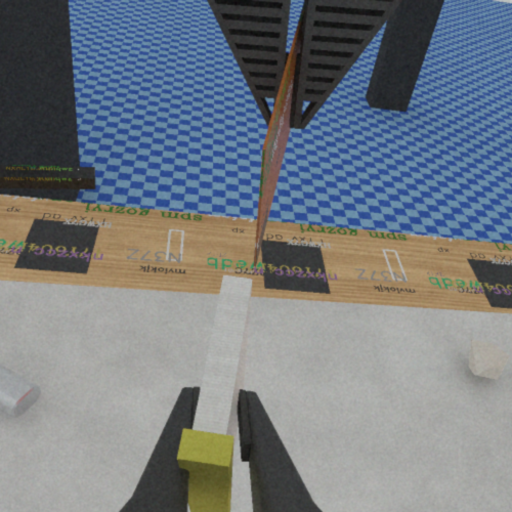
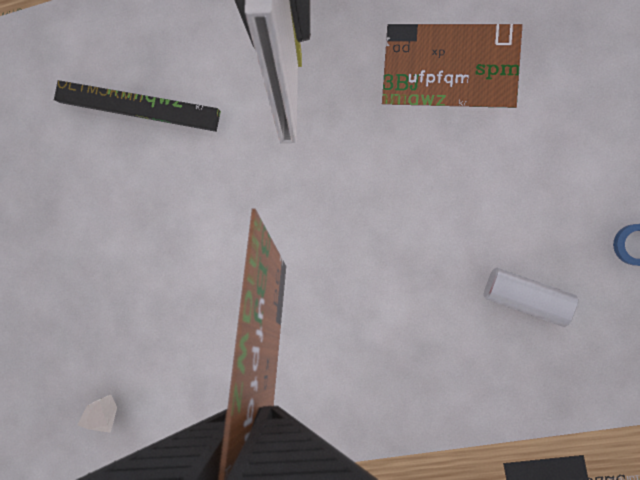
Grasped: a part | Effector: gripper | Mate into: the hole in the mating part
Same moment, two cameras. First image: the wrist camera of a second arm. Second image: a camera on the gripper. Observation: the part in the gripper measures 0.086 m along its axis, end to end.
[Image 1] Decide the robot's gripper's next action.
Swing the part's tail end 4° left, pivoting on its leading end. Shift the part 0.39 cm towards the camera. Then guide it straight in.
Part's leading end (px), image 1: (258,215)
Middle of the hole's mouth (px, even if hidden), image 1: (235,340)
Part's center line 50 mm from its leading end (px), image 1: (286,109)
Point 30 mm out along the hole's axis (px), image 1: (251,249)
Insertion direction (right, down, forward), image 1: [-0.14, 0.84, -0.52]
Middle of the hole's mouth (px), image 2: (276,93)
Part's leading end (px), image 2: (273,243)
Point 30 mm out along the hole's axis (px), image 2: (273,184)
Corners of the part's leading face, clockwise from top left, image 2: (253,210), (257,210), (286,264), (283,264)
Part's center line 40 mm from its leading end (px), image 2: (257,397)
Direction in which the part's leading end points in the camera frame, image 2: [0.07, -0.96, 0.29]
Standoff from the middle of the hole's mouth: 4.60 cm
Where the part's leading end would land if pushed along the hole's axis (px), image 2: (277,101)
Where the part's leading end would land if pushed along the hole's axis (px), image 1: (236,347)
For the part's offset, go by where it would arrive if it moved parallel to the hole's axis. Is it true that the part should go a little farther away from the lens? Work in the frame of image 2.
No
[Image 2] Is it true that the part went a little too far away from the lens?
Yes
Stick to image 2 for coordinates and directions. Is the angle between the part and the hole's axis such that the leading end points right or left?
Right
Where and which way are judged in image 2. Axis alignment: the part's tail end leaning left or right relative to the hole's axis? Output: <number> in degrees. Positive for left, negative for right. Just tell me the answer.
4
